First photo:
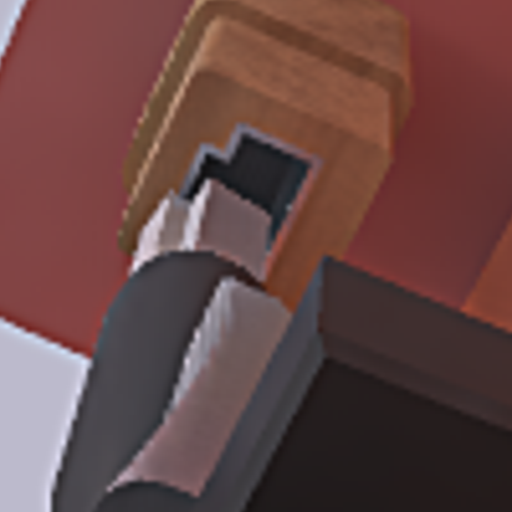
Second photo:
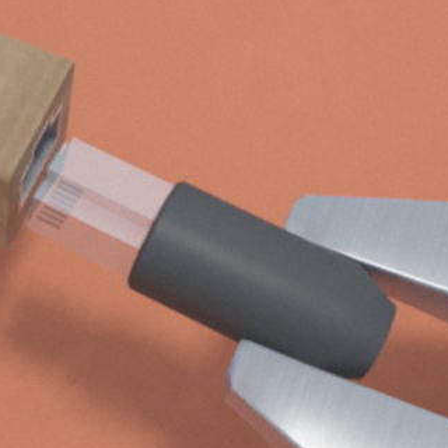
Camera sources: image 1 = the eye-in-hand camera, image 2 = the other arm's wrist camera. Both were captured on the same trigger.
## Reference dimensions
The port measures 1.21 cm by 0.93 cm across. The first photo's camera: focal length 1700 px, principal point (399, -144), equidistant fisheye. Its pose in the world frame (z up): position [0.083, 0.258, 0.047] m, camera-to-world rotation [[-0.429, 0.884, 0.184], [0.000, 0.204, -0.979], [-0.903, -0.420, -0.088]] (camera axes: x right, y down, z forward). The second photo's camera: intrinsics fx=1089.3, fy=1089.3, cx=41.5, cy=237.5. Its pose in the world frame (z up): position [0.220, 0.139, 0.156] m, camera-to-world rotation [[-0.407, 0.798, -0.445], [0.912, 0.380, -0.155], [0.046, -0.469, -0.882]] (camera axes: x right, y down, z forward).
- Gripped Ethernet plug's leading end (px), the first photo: (207, 240)
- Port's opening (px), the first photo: (251, 201)
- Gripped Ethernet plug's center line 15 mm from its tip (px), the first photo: (189, 325)
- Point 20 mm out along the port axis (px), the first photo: (232, 297)
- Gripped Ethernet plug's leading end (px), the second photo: (48, 181)
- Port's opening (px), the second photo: (40, 158)
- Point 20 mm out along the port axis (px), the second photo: (178, 214)
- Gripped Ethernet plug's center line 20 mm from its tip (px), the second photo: (187, 249)
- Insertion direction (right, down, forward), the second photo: [-0.91, -0.38, 0.15]
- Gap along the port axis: 3 mm
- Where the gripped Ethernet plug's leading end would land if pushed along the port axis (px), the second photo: (28, 173)
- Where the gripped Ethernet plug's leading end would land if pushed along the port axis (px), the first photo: (211, 227)
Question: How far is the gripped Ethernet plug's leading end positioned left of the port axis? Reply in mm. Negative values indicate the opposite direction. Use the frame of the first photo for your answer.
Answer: +3
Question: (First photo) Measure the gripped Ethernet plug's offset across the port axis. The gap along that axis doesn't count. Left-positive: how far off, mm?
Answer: 3 mm
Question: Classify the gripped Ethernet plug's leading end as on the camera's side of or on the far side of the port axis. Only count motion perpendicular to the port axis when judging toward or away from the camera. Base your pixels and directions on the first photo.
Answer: Far side
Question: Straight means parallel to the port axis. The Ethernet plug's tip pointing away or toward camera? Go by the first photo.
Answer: toward
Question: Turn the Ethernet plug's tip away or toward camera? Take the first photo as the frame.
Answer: away
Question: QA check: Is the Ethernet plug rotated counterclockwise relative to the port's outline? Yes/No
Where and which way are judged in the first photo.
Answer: No
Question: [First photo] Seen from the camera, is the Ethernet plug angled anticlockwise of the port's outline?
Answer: No
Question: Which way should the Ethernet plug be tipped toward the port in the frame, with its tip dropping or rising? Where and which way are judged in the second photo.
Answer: dropping
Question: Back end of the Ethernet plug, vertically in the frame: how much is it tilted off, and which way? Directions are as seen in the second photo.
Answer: 4°, down
